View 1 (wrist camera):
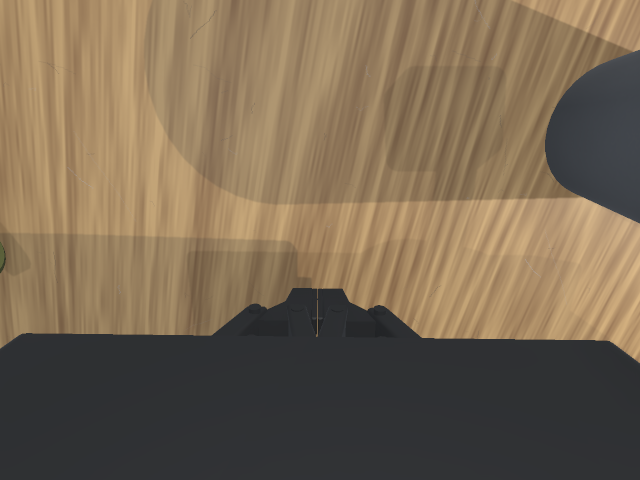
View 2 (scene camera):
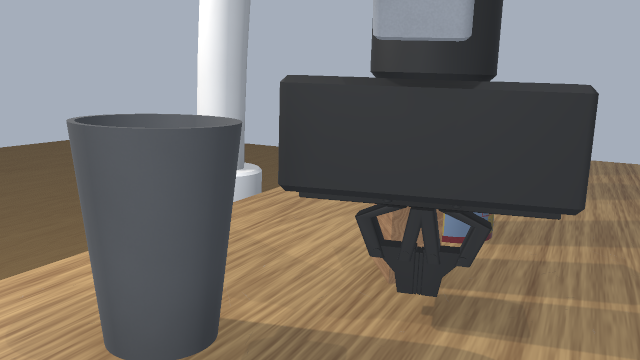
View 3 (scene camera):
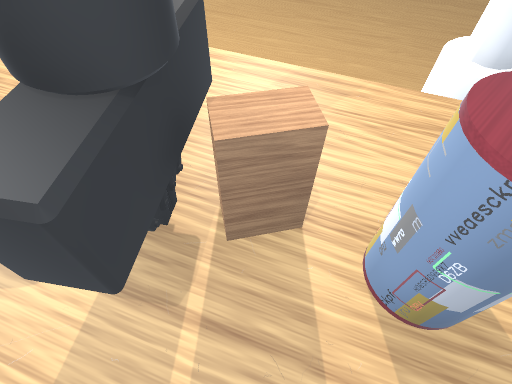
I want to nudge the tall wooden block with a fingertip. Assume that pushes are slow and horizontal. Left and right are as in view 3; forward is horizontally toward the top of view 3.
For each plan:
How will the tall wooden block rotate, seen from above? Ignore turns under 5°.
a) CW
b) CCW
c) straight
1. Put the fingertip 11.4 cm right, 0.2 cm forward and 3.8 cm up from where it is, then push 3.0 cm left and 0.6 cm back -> a
